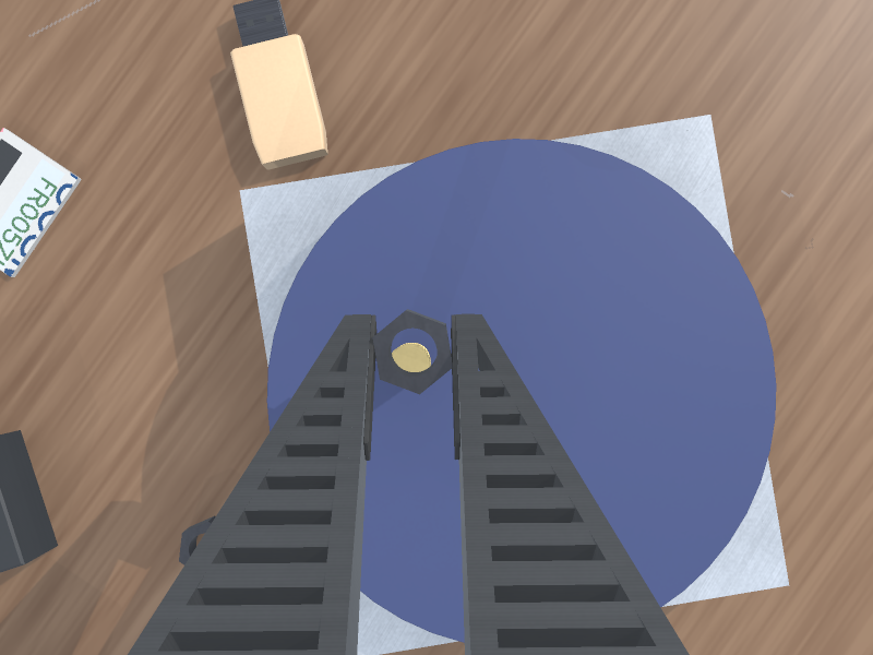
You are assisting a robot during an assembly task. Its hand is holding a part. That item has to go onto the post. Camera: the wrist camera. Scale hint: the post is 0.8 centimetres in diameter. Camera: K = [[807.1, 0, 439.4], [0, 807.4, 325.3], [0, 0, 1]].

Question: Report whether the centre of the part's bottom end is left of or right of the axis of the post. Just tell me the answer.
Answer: Right
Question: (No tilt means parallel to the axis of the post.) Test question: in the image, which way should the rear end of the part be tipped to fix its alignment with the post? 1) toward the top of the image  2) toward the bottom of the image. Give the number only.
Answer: 1
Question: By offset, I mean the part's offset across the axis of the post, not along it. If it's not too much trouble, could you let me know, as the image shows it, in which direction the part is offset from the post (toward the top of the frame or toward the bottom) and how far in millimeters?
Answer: Toward the top of the frame, 3 mm
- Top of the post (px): (409, 365)
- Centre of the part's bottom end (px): (414, 349)
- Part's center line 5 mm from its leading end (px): (413, 351)
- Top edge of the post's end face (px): (409, 344)
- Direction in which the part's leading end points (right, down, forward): [0.01, -0.06, 1.00]
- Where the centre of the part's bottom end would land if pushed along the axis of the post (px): (414, 348)
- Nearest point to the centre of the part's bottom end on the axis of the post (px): (408, 365)
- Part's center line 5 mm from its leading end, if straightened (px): (413, 349)
